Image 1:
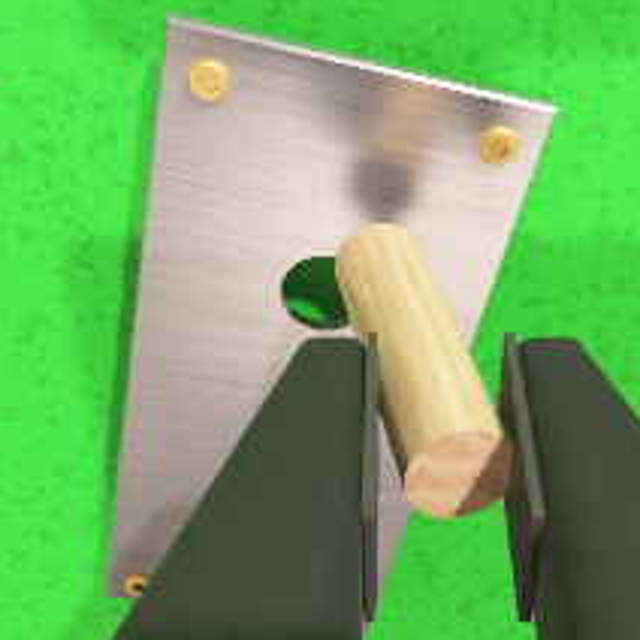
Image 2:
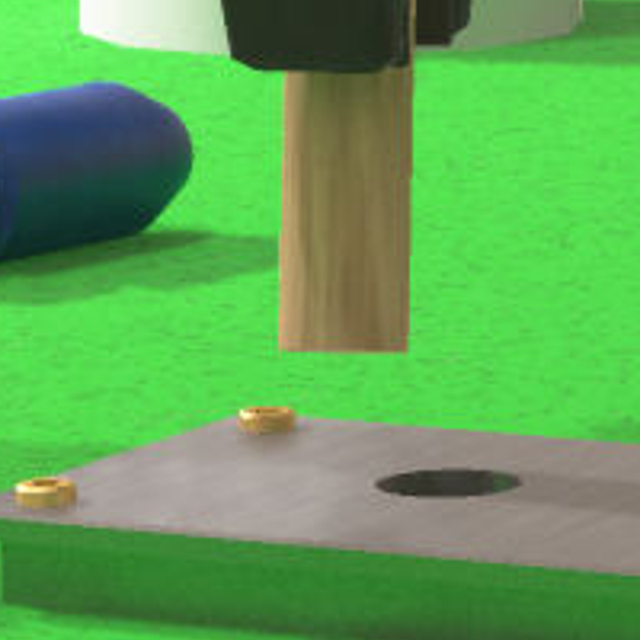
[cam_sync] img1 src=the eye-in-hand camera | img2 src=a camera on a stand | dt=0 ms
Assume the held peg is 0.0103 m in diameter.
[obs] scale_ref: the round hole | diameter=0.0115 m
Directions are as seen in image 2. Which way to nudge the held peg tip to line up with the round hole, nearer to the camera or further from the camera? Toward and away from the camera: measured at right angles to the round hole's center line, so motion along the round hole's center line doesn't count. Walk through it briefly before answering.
Image 2: tip at (343, 351), round hole at (448, 483)
Image 1: tip at (378, 262), round hole at (324, 294)
Let g be the gap along the axis, d the offset away from image 2's camera, and s the offset to the right in image 2
s ≈ -8.0 mm
In image 2 it looks 10.7 mm out along the axis: 0.98 g + 0.19 d = 10.7
In image 1 it looks 5.8 mm across the axis (right is positive): 0.92 d + 0.38 s = 5.8
Solving: g = 9.1 mm, d = 9.6 mm
Final answer: Nearer

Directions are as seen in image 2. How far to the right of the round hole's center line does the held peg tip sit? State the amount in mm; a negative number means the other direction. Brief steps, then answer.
Tip at (343, 351), round hole at (448, 483)
Gap along the axis ≈ 9.0 mm
Pushed straight in, it lands at (345, 462)
Its miss has a component of 102.2 px to the left
Scale that way ≈ 12.73 px/mm
Offset = 102.2 / 12.73 = 8.0 mm
Final answer: -8.0

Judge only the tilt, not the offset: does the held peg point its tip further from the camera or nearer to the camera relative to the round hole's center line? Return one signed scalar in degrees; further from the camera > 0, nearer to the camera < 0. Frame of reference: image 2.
-12

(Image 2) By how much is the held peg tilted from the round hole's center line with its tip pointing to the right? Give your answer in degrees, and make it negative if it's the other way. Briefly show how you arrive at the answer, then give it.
Tip at (343, 351)
20 mm back along its center line: (348, 100)
If it were straight, that would be at (338, 102)
The difference has a component of 10.0 px to the right
At about 12.71 px/mm, that's 10.0 / 12.71 = 0.8 mm
Its tail end leans asin(0.8 / 20) = 2° that way, so its tip points to the left
Final answer: -2
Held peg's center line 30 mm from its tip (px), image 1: (442, 426)
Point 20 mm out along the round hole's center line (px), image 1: (315, 392)
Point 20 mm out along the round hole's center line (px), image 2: (443, 231)
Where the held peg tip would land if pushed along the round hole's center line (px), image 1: (379, 223)

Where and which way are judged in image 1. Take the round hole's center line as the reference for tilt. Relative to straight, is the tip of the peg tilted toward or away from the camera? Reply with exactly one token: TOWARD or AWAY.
AWAY

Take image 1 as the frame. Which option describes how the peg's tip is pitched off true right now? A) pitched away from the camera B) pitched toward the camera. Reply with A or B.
A
